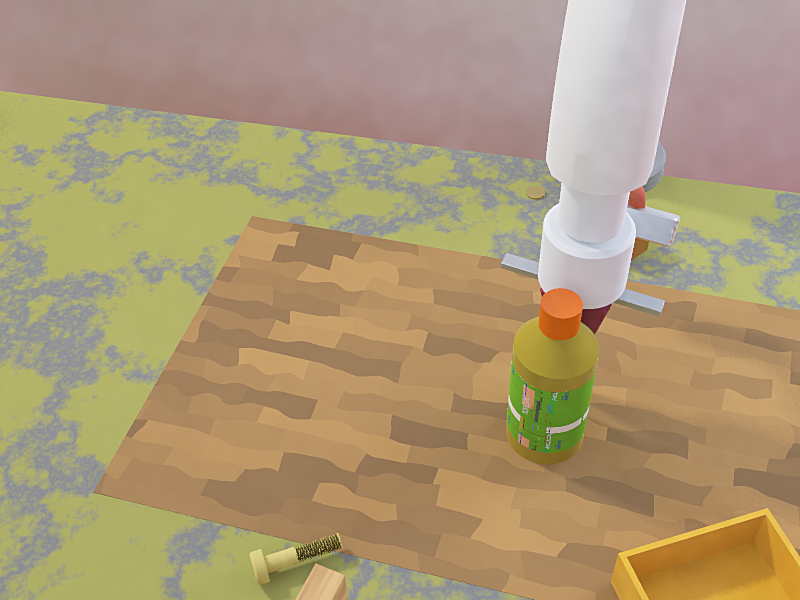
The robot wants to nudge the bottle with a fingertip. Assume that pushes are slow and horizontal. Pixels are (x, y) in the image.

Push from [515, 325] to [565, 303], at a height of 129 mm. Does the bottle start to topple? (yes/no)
yes
